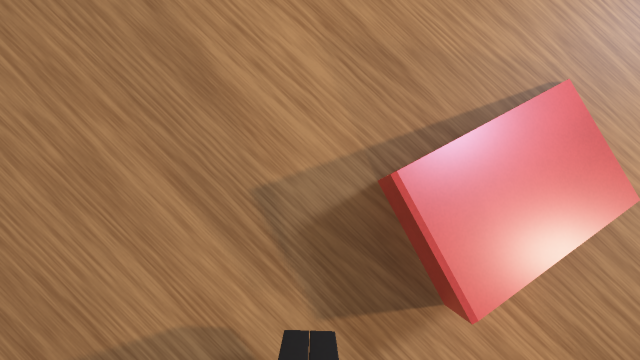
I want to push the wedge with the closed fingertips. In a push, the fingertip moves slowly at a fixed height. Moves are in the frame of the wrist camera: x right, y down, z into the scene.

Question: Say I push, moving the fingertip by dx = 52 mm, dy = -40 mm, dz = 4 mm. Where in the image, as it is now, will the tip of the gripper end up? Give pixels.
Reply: (488, 211)

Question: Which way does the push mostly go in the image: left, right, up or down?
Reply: right

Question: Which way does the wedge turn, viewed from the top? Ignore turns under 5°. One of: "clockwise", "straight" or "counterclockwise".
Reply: straight
